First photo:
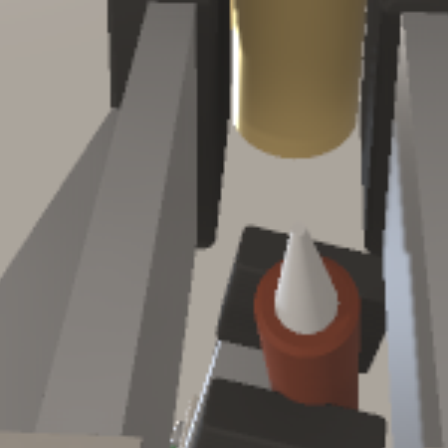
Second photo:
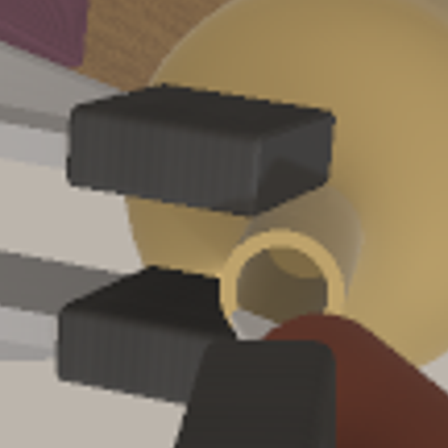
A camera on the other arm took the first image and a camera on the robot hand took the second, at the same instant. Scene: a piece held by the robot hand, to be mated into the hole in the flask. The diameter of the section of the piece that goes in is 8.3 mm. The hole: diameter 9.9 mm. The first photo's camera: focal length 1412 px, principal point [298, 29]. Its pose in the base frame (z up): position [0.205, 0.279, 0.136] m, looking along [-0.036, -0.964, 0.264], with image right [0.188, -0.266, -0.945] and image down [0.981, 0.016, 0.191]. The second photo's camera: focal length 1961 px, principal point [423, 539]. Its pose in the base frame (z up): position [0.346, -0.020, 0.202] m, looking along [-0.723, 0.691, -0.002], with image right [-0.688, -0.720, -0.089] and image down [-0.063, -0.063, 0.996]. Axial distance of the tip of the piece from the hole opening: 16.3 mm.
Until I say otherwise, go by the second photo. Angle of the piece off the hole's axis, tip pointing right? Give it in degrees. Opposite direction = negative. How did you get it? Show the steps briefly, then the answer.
Tip at [239, 317]
30 mm back along its center line: [316, 394]
If it were straight, that would be at [194, 403]
The difference has a component of 119.4 px right
At about 11.96 px/mm, that's 119.4 / 11.96 = 10.0 mm
Its tail end leans asin(10.0 / 30) = 19° that way, so its tip points left
=> -19
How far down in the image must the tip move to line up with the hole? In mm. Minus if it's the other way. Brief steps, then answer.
Tip at [239, 317], hole at [281, 292]
Gap along the axis ≈ 16.3 mm
Pushed straight in, it lands at [257, 280]
Its miss has a component of 11.6 px up in the image
Scale that way ≈ 9.34 px/mm
Offset = 11.6 / 9.34 = 1.2 mm
=> 1.2
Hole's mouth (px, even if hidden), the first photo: [295, 111]
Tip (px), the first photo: [298, 228]
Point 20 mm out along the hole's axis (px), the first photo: [290, 230]
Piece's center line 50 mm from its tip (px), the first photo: [310, 344]
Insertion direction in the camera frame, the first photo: [0.03, -0.72, -0.69]
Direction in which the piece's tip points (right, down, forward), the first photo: [-0.03, -0.46, -0.89]
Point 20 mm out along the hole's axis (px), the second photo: [260, 339]
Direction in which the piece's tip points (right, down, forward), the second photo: [-0.30, -0.32, 0.90]
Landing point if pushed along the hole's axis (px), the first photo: [303, 130]
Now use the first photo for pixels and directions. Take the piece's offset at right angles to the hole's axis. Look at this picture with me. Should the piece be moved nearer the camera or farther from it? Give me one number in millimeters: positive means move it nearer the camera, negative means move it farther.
-2.6 mm
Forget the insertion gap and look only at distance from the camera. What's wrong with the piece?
Too close to the camera.
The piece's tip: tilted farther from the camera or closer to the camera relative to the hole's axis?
Closer
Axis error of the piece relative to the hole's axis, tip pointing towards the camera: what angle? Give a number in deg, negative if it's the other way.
19
